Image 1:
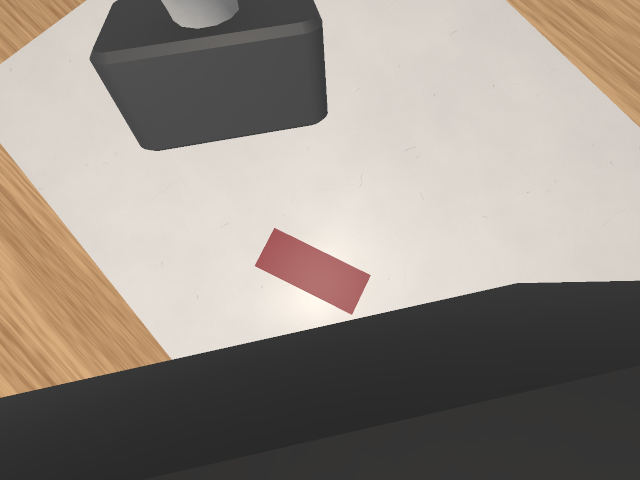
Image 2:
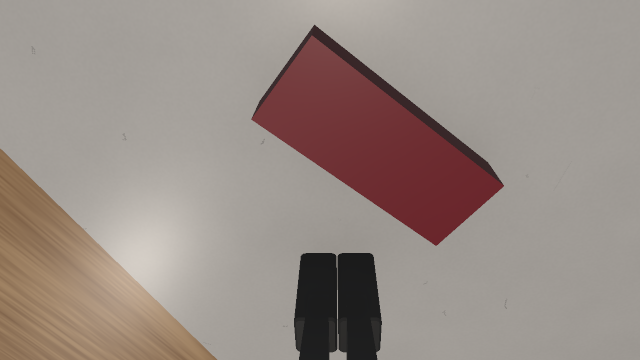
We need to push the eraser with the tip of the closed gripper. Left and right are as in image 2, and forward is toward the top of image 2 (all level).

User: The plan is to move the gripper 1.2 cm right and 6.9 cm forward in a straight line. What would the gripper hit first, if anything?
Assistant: The eraser
